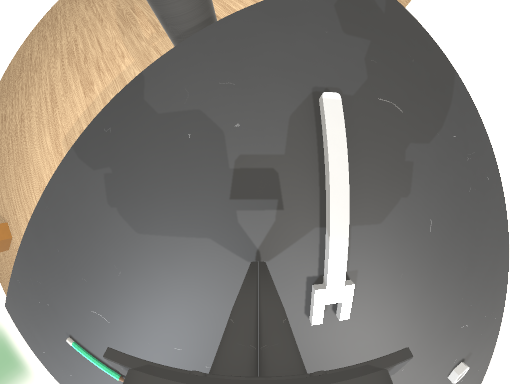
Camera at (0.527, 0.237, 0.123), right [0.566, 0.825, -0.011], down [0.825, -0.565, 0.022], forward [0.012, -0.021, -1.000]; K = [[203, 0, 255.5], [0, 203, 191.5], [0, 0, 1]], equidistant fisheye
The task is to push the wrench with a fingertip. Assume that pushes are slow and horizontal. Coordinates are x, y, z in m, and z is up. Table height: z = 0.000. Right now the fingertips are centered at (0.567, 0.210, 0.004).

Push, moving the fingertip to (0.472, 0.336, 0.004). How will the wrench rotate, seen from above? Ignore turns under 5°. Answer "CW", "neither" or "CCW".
neither
